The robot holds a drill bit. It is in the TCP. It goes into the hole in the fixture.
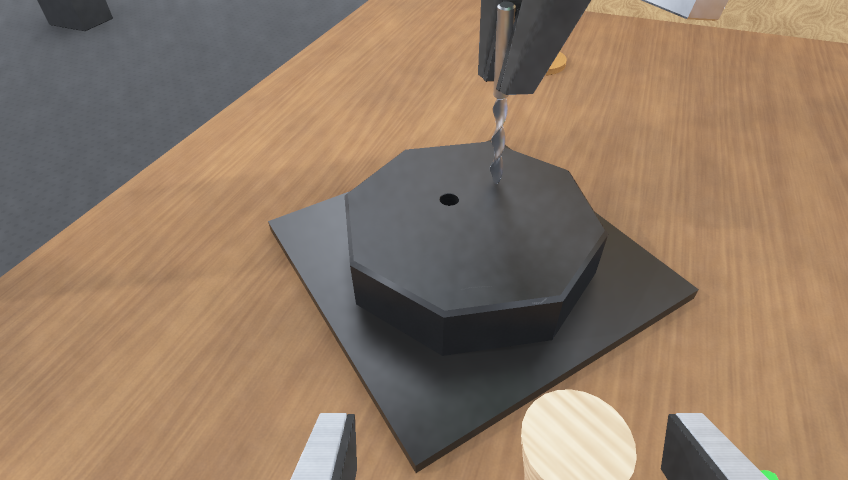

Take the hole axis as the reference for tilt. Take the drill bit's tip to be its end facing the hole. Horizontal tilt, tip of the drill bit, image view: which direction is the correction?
Left
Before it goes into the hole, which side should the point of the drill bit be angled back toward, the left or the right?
It should be angled back toward the left.
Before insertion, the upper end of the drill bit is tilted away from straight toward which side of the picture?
Left
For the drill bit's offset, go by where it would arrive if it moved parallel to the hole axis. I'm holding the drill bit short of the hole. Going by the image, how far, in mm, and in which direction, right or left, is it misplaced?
18.7 mm, right
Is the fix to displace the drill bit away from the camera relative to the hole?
No
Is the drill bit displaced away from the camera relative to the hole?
Yes
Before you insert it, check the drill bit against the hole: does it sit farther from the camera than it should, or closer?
Farther
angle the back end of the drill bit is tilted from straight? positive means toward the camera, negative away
+5°
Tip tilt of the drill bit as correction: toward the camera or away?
As correction, the tip should be tilted 5° toward the camera.
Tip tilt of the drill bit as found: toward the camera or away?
As found, the tip is tilted 5° away from the camera.
